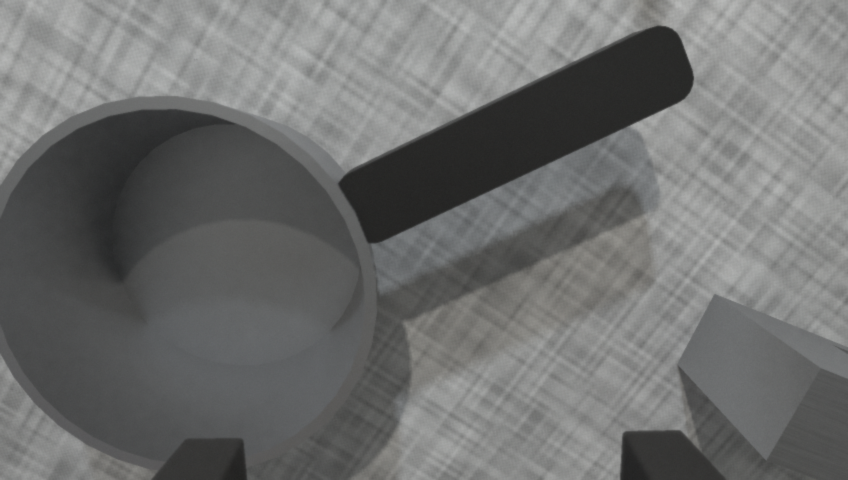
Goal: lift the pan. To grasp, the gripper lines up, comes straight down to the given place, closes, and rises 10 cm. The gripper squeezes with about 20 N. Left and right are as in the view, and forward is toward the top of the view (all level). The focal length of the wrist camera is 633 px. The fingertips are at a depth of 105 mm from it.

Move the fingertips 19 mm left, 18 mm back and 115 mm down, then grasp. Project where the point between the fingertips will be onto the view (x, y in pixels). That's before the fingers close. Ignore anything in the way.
(375, 325)

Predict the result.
It swings in the fingers, since they grip too far from its center of mass.

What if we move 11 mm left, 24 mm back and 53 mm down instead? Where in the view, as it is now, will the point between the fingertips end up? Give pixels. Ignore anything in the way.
(389, 433)

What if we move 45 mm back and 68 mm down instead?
(429, 473)
